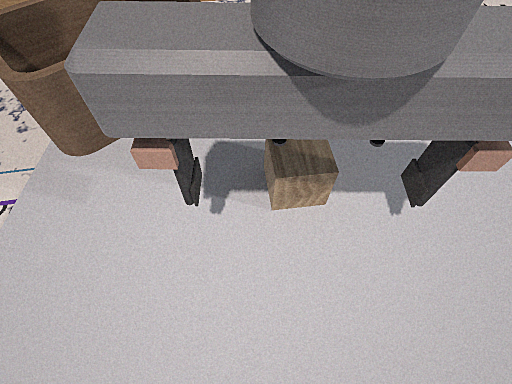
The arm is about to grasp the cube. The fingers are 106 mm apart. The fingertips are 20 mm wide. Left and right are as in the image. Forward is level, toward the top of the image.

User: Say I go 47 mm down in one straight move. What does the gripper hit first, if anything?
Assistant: The table
